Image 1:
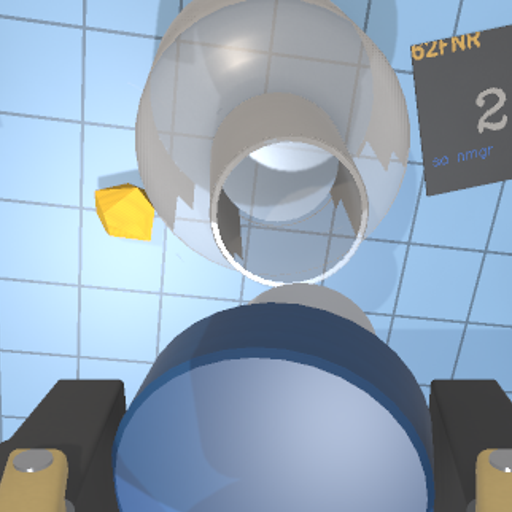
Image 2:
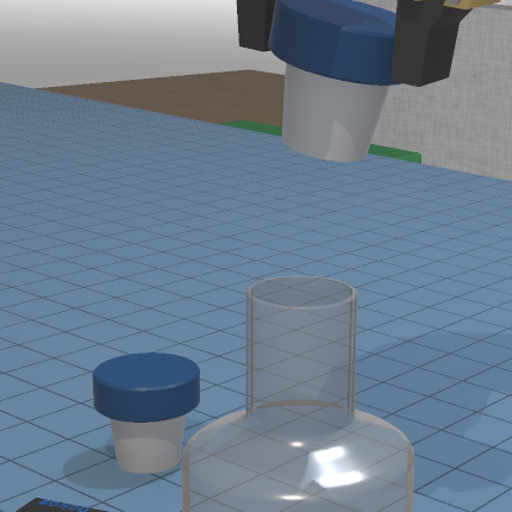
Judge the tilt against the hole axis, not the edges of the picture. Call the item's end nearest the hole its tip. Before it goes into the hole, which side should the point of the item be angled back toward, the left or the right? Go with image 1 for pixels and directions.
It should be angled back toward the left.

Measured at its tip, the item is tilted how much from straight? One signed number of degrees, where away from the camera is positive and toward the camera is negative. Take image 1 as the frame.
+3°

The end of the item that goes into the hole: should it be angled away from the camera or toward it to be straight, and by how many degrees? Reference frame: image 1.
Toward the camera, 3°

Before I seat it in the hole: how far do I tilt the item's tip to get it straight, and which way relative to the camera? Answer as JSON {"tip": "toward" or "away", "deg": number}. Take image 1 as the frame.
{"tip": "toward", "deg": 3}

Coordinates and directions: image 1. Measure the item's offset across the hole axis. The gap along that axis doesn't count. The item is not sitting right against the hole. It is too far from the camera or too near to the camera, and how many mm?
Too far from the camera, by 10 mm.

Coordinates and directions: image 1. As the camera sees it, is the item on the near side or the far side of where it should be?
the far side

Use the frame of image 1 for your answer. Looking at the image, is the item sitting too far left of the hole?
Yes
